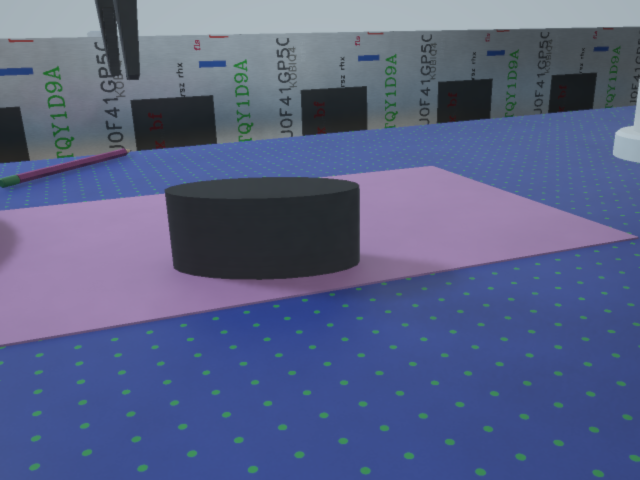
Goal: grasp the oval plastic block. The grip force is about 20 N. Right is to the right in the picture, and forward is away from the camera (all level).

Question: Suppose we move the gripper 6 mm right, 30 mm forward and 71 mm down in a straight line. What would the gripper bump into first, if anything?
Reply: The oval plastic block
